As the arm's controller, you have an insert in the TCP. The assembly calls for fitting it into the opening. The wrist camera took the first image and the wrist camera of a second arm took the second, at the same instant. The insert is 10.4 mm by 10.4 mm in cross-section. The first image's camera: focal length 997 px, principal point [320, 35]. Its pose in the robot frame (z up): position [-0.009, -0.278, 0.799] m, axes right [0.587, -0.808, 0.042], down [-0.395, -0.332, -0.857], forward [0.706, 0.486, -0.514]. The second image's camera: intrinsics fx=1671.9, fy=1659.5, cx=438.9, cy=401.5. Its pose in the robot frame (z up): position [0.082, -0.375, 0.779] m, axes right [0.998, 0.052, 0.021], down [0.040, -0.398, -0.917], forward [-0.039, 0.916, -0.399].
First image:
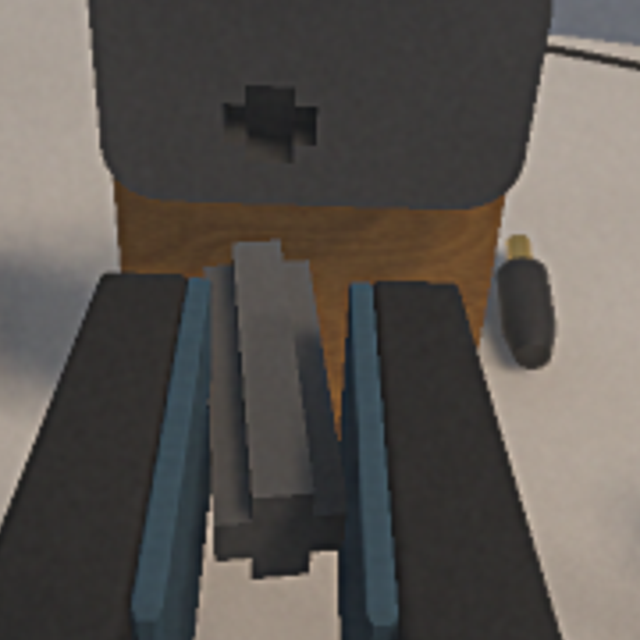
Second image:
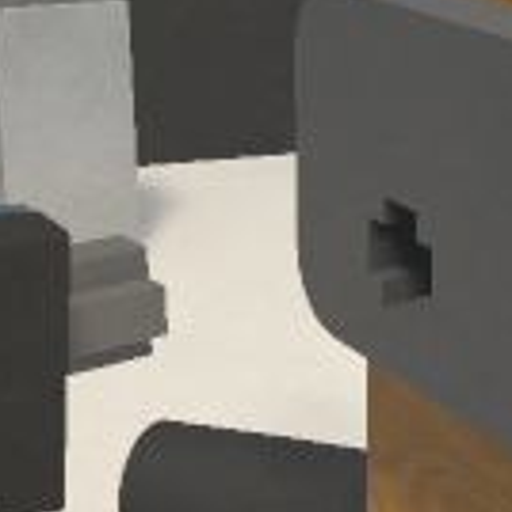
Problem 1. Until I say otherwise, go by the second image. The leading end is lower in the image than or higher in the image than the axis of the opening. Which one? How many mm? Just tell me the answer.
higher, 1.3 mm
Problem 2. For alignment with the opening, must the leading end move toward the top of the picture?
no
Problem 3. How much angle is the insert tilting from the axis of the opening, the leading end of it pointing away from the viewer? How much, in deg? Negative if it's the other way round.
7
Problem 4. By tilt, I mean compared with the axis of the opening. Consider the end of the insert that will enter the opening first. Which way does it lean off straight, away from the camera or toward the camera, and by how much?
Away from the camera, 7°
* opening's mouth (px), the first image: [269, 125]
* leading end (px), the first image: [255, 280]
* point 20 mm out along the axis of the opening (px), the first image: [261, 235]
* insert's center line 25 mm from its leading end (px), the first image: [278, 508]
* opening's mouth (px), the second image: [399, 260]
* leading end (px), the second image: [136, 294]
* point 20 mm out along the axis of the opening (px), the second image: [218, 294]
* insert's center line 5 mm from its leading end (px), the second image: [87, 305]
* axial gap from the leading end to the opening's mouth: 28.1 mm
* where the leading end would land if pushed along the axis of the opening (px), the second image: [398, 247]
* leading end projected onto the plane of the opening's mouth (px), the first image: [268, 116]
